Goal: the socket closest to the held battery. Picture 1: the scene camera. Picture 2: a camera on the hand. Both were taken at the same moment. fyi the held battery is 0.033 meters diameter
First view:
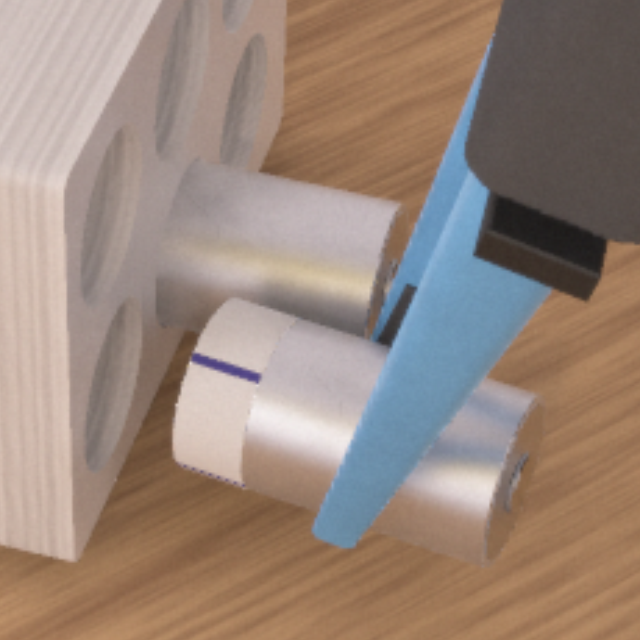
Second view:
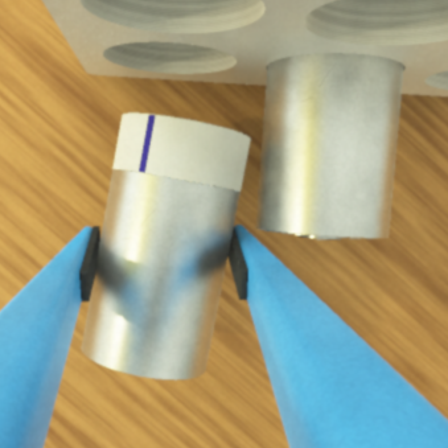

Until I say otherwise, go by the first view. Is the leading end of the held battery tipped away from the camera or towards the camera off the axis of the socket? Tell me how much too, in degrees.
5° away

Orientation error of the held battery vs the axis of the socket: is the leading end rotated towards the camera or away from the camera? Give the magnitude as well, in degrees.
5° away

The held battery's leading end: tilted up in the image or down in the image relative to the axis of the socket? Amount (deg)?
5° up

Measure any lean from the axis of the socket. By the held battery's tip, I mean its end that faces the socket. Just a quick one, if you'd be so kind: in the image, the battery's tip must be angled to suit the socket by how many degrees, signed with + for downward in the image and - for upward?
+5°
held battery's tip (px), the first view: (208, 382)
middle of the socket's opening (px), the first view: (114, 384)
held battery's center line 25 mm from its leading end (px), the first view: (332, 422)
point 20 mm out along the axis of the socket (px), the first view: (217, 407)
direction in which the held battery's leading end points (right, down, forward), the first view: [-0.93, -0.30, 0.23]
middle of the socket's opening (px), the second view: (169, 59)
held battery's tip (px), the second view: (186, 126)
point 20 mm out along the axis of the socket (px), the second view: (164, 139)
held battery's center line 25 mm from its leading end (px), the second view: (168, 223)
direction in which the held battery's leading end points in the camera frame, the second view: [0.18, -0.98, -0.08]
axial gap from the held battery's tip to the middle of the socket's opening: 16.6 mm
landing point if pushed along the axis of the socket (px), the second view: (190, 60)
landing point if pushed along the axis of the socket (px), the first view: (123, 362)

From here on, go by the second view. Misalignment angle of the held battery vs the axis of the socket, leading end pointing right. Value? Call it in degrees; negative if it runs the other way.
+7

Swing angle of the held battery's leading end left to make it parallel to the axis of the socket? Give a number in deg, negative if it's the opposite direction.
+7

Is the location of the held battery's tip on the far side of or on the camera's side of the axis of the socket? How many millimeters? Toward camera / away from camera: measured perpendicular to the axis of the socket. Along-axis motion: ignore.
0.6 mm to the camera's side
